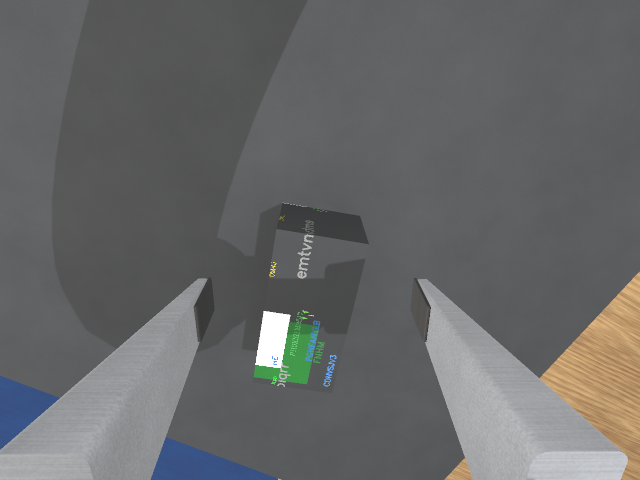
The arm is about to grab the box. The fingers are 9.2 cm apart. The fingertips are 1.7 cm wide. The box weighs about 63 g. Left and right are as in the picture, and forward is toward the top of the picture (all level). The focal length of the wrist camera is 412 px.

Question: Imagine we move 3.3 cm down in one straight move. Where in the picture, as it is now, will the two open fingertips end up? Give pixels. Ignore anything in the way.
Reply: (227, 263) and (398, 263)

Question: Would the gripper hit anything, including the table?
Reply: No.

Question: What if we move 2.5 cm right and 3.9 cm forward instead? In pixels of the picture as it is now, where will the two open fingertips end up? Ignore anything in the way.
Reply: (263, 212) and (477, 213)

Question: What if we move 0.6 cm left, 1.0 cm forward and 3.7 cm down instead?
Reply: (214, 243) and (386, 243)
